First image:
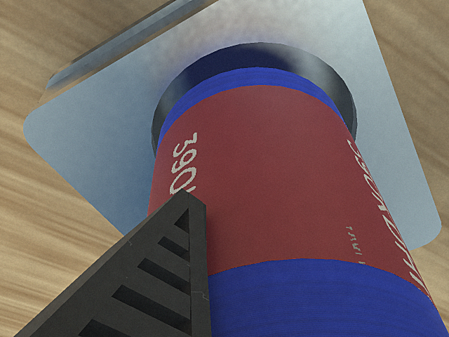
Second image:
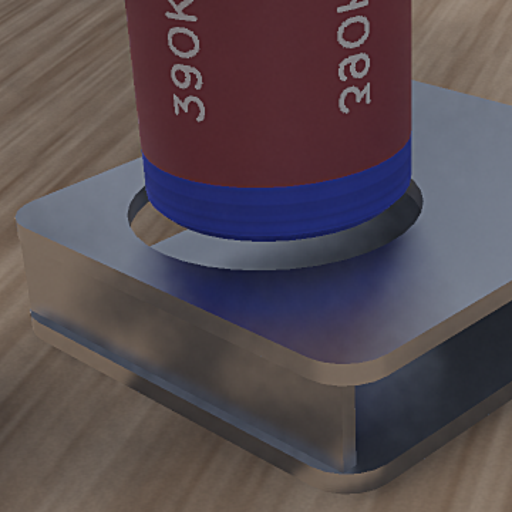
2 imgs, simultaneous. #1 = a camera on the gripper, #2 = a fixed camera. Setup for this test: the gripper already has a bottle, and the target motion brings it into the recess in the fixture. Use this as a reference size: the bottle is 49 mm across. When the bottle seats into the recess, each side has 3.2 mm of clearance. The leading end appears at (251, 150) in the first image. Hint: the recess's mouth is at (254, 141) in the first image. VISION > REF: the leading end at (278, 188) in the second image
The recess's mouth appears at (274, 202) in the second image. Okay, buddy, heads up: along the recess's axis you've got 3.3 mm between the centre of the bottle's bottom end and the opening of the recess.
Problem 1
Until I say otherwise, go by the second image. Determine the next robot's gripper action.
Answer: It's lined up and straight, so guide it straight in.
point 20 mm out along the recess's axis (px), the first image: (262, 189)
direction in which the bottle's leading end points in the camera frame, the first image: [-0.04, -0.61, 0.79]
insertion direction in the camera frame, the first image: [-0.04, -0.61, 0.79]
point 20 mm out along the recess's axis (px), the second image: (269, 100)
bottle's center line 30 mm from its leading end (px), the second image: (269, 29)
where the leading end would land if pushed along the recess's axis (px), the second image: (279, 204)
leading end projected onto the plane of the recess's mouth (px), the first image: (250, 143)
